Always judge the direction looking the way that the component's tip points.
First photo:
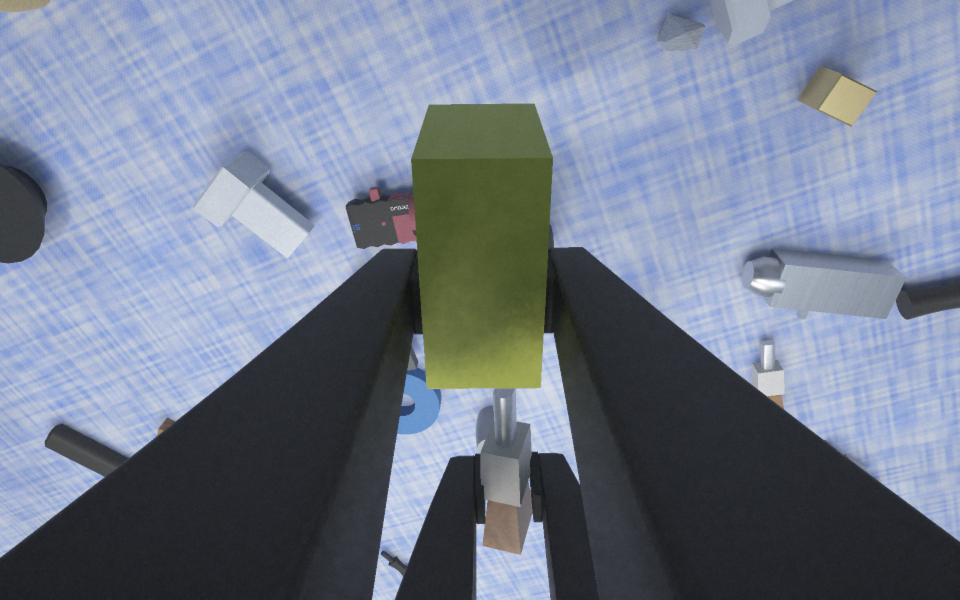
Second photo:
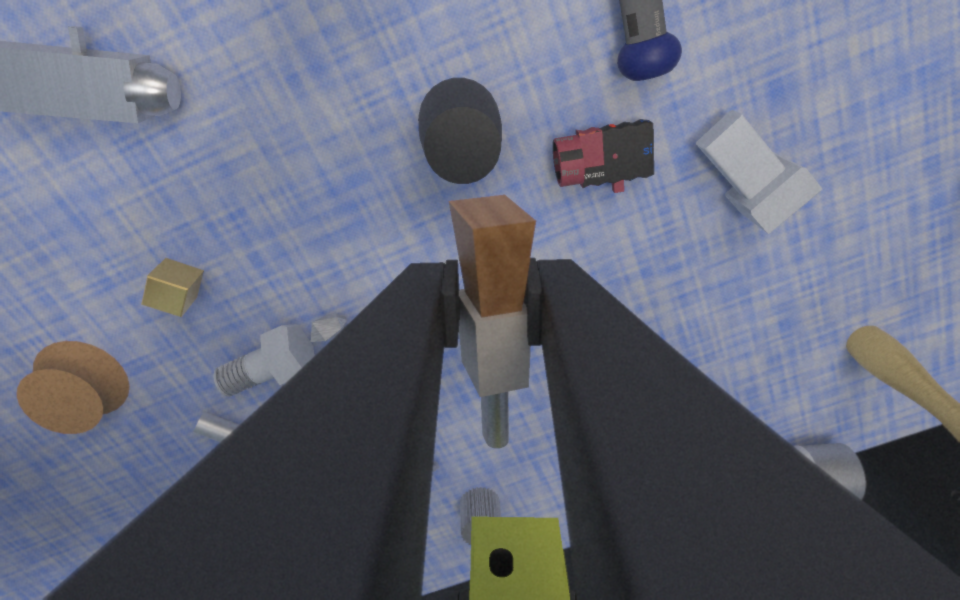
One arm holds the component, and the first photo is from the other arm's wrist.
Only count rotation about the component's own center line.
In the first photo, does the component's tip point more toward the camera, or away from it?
Toward

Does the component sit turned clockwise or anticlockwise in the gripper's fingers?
Anticlockwise

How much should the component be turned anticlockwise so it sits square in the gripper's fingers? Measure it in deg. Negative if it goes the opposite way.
-17
